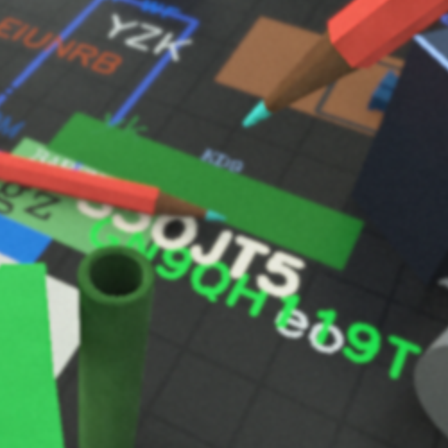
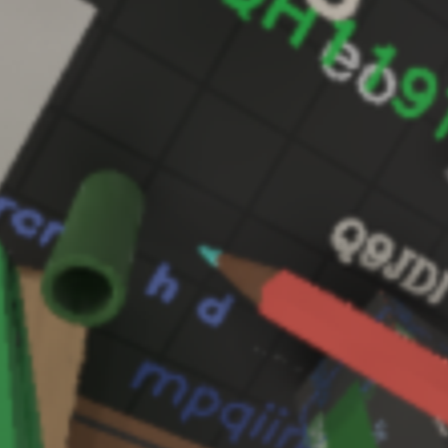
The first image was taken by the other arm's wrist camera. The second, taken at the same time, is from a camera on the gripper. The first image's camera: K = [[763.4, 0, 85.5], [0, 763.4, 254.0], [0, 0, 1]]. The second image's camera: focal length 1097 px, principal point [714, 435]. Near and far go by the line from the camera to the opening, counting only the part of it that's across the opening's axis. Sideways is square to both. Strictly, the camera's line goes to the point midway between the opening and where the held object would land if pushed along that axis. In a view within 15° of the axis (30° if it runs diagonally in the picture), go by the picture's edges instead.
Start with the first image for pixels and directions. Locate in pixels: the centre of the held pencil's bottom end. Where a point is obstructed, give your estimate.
[245, 124]

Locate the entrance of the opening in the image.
[116, 272]

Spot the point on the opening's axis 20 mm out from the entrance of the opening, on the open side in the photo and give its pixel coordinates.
[122, 180]

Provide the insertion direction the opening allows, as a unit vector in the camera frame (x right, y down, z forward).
[0.00, 0.63, 0.78]

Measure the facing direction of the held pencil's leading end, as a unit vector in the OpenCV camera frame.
[-0.56, 0.42, 0.71]

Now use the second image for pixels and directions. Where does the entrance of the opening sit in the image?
[83, 292]

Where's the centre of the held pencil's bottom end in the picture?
[202, 249]

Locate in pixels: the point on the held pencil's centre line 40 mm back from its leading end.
[388, 357]

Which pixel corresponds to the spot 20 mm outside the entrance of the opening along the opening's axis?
[69, 335]

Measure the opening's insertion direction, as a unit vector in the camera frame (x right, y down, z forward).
[-0.38, -0.42, 0.82]

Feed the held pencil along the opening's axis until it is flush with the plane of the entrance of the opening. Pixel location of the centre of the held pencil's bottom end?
[203, 217]

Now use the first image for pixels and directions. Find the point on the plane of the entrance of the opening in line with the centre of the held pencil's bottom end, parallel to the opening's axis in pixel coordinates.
[226, 210]

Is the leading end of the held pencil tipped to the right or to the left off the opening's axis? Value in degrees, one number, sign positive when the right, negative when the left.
-35

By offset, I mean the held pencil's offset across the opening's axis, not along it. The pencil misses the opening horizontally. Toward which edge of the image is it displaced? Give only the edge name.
right

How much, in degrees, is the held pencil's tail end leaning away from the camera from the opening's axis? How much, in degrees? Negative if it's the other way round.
-1

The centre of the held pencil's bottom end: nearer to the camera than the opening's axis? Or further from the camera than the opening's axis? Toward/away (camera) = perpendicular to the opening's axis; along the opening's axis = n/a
Further

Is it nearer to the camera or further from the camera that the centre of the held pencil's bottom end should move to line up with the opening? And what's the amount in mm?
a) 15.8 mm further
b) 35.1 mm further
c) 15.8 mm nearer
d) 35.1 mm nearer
c

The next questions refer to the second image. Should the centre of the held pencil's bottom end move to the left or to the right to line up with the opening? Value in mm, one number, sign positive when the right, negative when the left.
-14.8

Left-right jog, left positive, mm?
14.8 mm
